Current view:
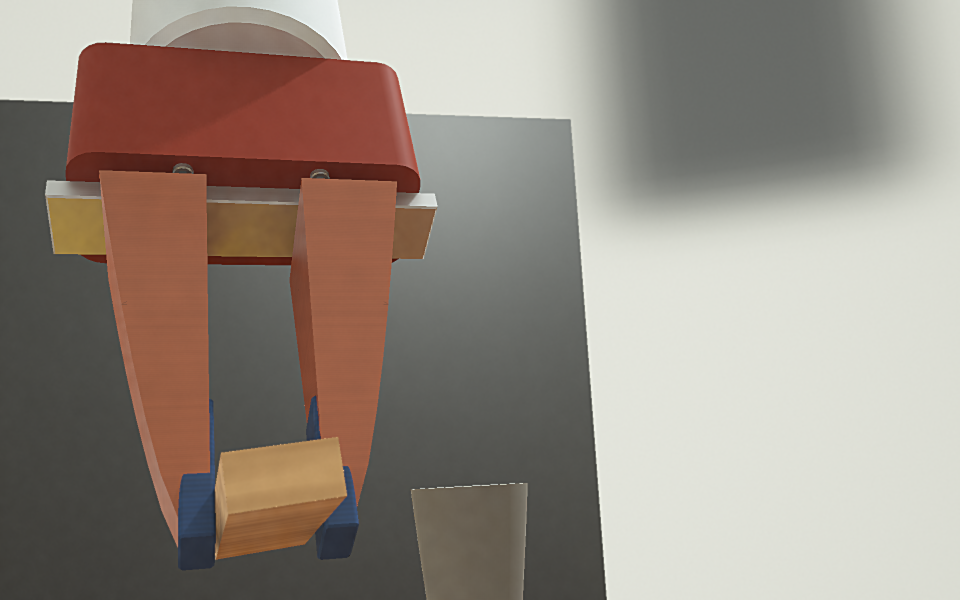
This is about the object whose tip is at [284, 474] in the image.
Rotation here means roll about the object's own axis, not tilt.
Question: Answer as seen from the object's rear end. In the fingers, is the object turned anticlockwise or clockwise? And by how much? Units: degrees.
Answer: 5.6° clockwise
